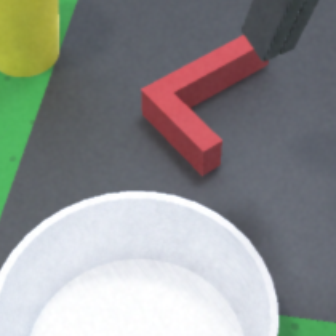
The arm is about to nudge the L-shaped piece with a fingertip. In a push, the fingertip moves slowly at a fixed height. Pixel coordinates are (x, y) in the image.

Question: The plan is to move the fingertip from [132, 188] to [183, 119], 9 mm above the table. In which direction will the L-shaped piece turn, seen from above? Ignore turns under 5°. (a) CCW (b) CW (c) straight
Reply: c
